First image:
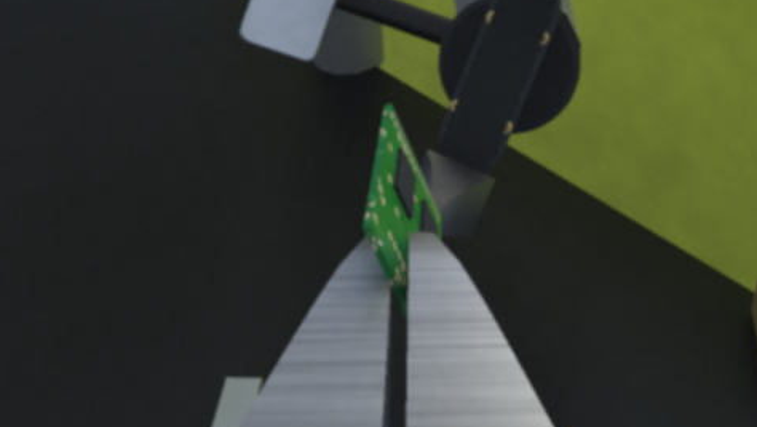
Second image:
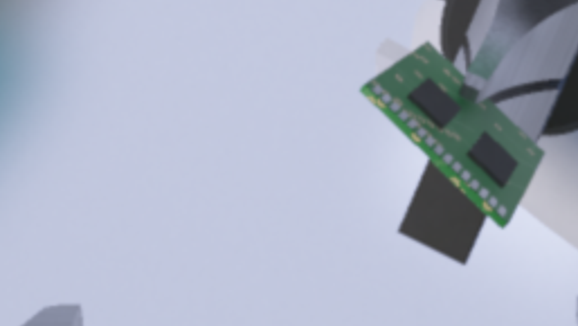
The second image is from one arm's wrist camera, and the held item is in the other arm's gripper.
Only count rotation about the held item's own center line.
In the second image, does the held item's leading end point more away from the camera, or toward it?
toward

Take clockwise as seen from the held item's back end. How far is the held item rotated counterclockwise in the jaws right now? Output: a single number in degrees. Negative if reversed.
+20

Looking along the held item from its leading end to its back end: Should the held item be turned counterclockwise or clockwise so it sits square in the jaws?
counterclockwise
